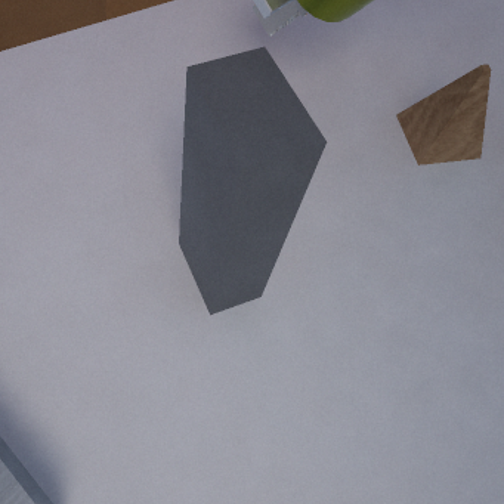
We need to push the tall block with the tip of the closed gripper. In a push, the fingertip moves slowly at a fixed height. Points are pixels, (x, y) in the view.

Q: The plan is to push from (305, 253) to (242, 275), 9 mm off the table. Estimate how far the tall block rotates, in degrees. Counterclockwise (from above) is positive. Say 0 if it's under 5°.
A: -32
